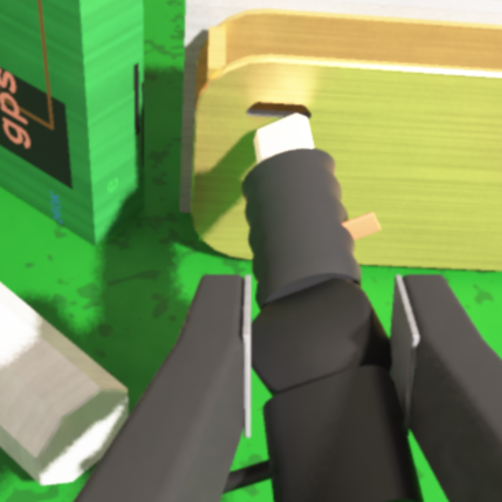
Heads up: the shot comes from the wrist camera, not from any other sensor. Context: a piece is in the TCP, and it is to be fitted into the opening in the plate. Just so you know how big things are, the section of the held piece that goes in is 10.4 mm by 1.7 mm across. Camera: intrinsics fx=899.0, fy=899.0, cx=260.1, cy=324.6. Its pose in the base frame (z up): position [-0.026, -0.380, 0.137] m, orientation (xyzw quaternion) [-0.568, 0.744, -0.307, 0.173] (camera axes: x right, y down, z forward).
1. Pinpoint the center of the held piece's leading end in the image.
(278, 125)
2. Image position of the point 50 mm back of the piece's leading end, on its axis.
(316, 332)
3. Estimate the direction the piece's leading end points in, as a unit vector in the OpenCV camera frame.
[-0.10, -0.74, 0.66]
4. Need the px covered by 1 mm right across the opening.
5.5
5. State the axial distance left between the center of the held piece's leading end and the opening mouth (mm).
2 mm
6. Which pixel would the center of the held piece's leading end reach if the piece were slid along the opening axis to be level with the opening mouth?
(278, 118)
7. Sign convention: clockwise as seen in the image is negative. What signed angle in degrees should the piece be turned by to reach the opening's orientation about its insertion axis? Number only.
-28
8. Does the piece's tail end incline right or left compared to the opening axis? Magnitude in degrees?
right, 4°
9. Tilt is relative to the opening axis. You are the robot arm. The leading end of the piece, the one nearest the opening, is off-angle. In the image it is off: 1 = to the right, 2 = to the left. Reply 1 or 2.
2
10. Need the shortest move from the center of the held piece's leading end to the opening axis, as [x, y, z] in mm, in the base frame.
[0.0, 0.0, 1.7]
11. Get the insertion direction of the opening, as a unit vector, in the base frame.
[0.96, -0.27, 0.00]
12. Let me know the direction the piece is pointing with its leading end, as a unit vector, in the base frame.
[0.98, -0.20, -0.02]
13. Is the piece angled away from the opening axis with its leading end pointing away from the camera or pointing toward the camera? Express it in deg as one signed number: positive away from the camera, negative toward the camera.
1
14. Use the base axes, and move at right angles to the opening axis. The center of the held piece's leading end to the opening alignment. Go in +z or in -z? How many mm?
+z, 2 mm
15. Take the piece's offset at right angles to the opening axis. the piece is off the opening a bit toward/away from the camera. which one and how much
away, 2 mm
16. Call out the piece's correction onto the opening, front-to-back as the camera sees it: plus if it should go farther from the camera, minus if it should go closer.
-2 mm
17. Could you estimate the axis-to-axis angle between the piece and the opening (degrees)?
4°
